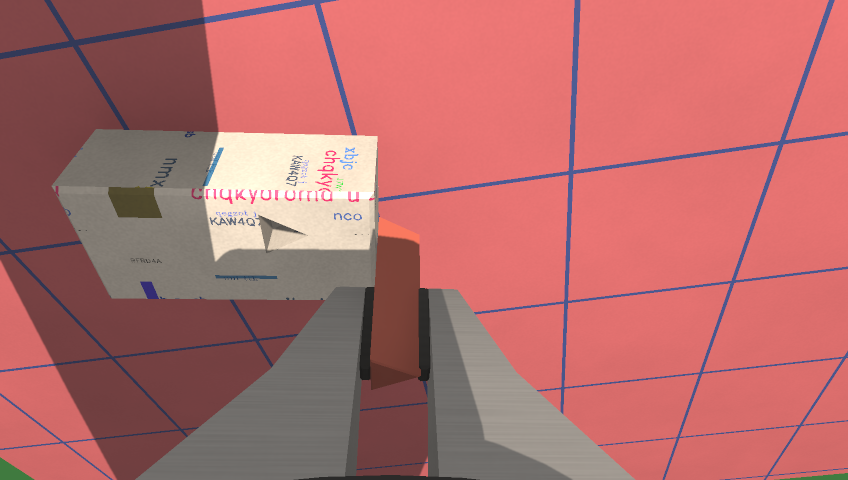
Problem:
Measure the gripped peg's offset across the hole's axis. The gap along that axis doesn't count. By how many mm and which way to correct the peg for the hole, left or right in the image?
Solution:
25.3 mm left

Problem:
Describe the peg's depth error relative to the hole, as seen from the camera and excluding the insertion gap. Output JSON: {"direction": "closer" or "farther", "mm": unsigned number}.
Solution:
{"direction": "closer", "mm": 12.4}

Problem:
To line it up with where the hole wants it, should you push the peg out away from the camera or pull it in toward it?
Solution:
Push out

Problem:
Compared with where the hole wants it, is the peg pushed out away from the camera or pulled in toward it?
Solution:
Pulled in

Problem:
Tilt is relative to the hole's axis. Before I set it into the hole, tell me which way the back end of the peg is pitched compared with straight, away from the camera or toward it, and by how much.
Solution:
Away from the camera by 3°
